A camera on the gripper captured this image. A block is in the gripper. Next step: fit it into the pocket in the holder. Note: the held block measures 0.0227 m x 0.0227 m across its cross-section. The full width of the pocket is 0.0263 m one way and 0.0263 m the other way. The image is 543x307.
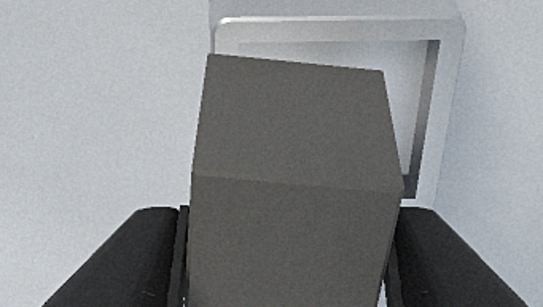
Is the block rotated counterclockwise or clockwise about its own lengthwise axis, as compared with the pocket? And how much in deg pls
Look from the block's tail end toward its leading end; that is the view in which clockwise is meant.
5° clockwise

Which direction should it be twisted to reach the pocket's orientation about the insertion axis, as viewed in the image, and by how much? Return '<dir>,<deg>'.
counterclockwise,5
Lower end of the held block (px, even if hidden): [286, 136]
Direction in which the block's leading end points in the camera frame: [0.00, -0.63, 0.78]
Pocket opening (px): [333, 126]
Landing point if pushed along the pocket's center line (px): [285, 128]
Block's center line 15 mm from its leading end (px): [286, 198]

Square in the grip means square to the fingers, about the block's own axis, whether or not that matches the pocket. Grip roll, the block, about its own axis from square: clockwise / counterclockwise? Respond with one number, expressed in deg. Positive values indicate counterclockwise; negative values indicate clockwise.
-6

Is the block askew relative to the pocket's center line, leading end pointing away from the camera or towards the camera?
Away

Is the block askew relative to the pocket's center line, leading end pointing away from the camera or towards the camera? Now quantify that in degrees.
5° away

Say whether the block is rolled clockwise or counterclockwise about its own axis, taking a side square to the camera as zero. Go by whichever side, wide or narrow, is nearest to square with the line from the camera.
Clockwise
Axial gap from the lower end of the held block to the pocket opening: 1.7 mm
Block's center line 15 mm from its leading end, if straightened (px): [295, 205]

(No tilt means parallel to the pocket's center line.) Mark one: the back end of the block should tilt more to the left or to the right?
right

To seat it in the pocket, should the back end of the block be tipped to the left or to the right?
right
